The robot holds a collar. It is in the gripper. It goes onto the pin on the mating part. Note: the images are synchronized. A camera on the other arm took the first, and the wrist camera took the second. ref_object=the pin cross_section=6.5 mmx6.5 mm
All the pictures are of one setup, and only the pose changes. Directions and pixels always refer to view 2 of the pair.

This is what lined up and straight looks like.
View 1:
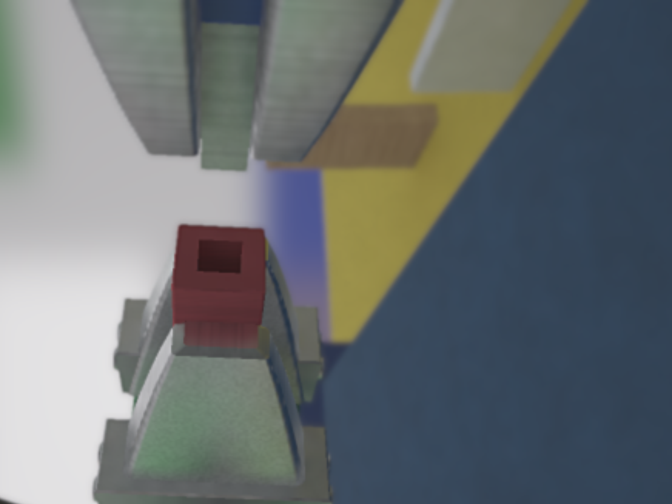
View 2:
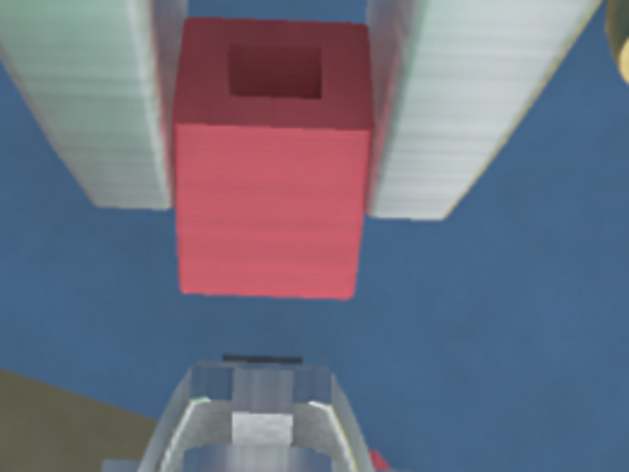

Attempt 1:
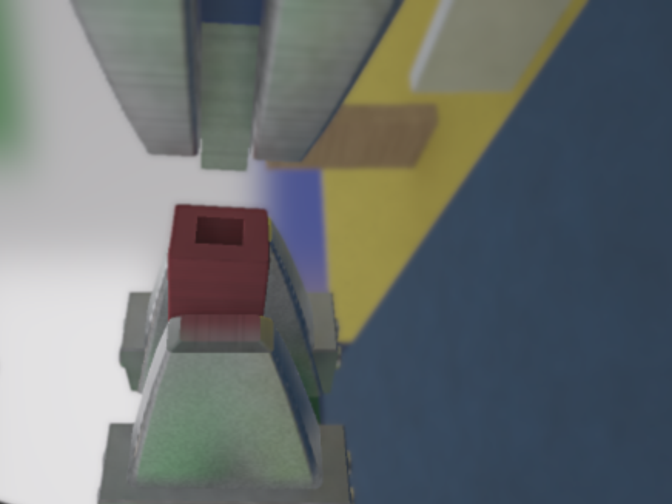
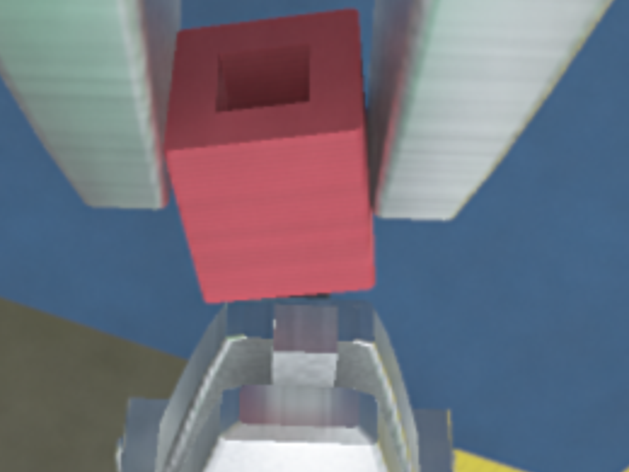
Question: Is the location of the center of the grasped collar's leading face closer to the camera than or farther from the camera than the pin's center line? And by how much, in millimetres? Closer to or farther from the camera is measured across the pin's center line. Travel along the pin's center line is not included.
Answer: 0.3 mm closer

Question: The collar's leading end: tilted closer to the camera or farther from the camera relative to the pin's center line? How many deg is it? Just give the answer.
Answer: 1° farther

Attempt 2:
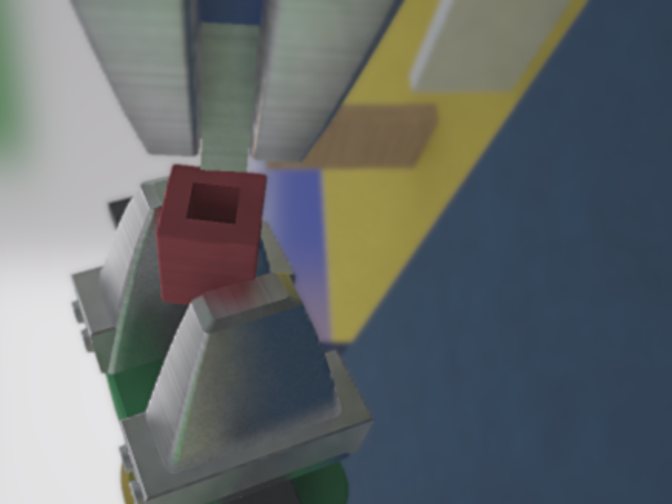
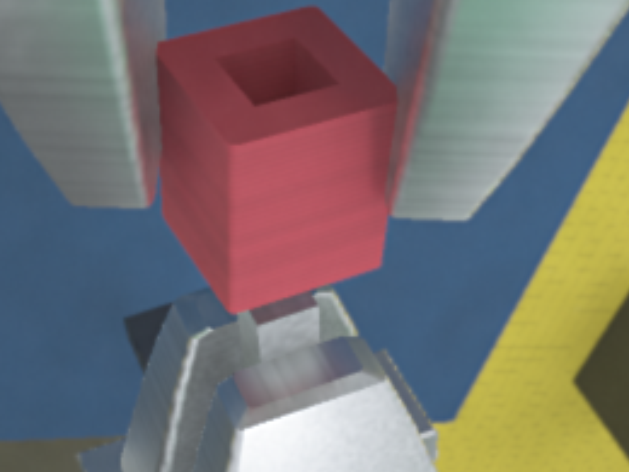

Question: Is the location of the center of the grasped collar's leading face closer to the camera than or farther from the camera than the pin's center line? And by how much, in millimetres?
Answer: 1.5 mm closer

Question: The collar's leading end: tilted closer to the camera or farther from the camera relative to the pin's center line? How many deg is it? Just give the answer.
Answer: 2° closer
